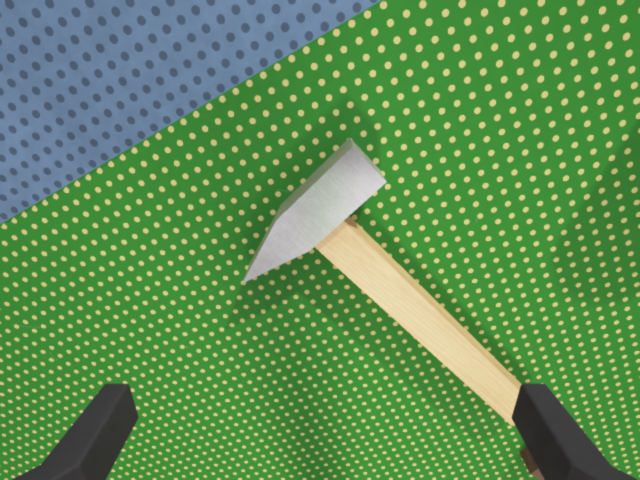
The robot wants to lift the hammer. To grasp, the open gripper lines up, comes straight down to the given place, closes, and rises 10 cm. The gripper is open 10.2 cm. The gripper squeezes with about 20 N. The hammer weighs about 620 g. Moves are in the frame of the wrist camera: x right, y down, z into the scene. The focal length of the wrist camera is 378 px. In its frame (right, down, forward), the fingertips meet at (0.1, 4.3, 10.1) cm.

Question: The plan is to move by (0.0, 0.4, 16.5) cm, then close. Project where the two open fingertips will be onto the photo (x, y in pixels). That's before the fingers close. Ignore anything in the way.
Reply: (249, 307) and (394, 307)

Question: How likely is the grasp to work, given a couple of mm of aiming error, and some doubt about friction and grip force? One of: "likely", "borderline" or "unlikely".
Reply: unlikely

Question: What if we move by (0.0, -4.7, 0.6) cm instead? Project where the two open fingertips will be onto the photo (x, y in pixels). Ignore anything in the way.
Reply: (144, 228) and (505, 226)

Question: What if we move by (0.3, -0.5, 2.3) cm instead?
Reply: (179, 357) and (489, 357)

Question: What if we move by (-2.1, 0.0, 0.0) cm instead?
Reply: (56, 401) and (437, 402)

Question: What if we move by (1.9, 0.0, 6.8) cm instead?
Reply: (251, 336) and (479, 336)

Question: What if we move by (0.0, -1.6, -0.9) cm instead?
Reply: (115, 351) and (535, 351)

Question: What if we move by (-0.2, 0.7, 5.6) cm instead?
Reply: (195, 360) and (441, 360)

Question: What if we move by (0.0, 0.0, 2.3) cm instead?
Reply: (168, 372) and (479, 372)

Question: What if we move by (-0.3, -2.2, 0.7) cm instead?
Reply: (135, 316) and (491, 315)
